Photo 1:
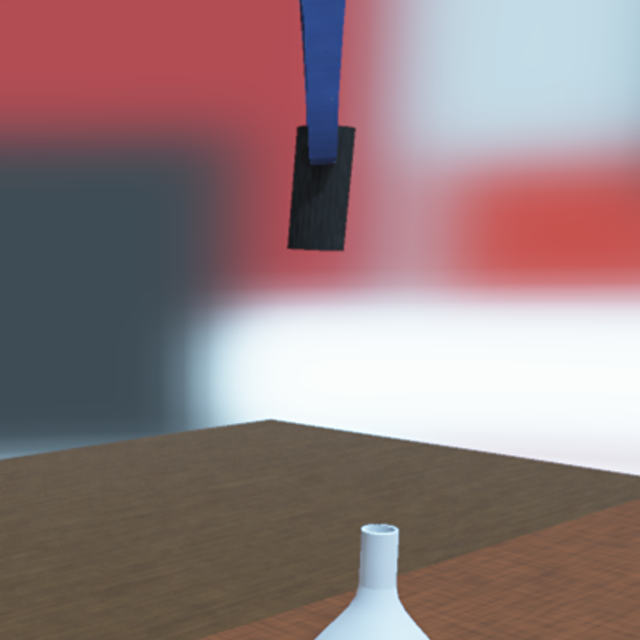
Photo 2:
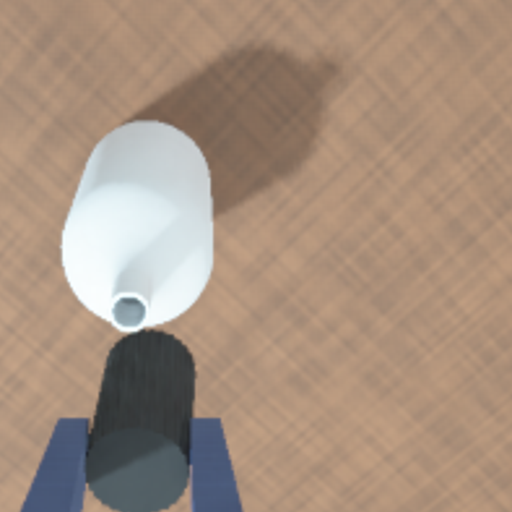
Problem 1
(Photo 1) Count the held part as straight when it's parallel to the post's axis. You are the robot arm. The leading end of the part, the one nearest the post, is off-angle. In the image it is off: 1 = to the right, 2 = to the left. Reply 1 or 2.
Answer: 2

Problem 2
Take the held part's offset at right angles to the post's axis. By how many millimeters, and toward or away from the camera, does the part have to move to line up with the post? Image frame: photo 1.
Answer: 7.2 mm toward the camera.

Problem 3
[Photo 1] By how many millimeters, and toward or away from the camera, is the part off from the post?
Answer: 7.2 mm away from the camera.

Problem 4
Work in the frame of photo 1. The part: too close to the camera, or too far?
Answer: Too far

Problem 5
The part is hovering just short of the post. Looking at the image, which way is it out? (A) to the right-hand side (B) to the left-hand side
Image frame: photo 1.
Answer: B
